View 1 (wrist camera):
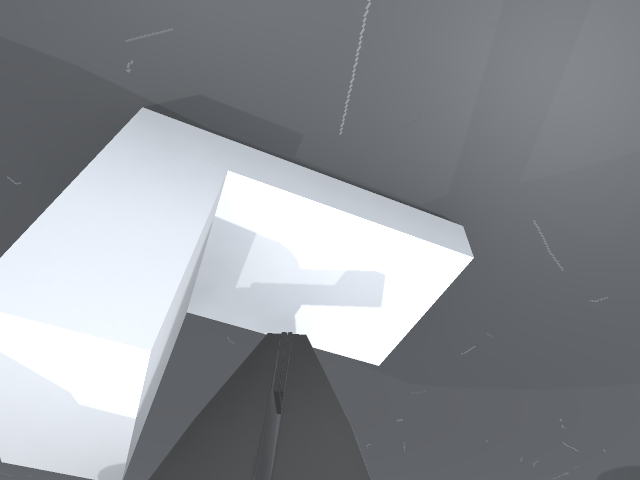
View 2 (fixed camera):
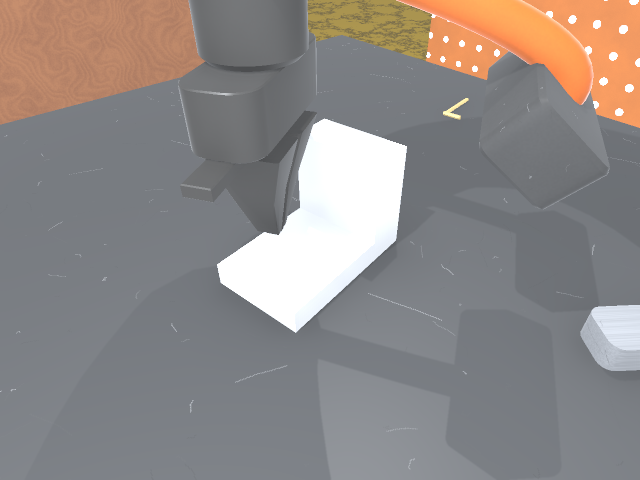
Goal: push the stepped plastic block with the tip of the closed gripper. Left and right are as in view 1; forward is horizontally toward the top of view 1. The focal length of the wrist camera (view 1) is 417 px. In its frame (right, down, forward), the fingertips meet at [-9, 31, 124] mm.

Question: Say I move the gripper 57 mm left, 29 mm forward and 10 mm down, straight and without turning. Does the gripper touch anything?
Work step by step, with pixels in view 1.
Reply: Path of the gripper's tip: [288, 344] to [81, 242]
Height above the table: 20 mm to 11 mm
After 6 mm, a finger hits the stepped plastic block at [125, 463].
Answer: Yes.

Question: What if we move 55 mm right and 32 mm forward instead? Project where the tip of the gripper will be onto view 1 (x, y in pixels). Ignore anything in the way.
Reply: [508, 275]

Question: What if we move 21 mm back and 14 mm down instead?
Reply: [295, 346]
